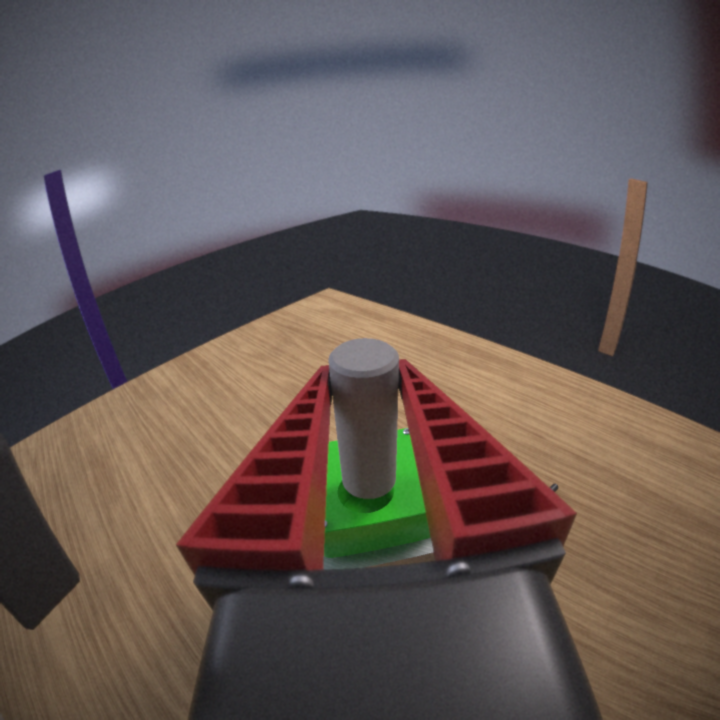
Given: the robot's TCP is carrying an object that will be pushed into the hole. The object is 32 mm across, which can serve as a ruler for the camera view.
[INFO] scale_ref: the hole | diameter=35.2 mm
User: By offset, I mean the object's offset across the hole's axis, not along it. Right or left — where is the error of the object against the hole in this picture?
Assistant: Right

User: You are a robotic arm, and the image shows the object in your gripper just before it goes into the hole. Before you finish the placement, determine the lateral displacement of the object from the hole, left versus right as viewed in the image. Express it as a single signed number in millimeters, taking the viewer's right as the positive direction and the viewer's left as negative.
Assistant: +2.6 mm

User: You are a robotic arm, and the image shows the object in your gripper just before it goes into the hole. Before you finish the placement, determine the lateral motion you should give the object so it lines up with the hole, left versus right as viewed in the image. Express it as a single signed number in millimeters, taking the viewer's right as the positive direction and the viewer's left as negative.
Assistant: -2.6 mm

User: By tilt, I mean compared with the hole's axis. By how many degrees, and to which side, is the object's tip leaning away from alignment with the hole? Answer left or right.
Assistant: 2 degrees, left

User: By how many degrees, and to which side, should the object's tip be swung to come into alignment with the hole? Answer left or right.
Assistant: 2 degrees, right
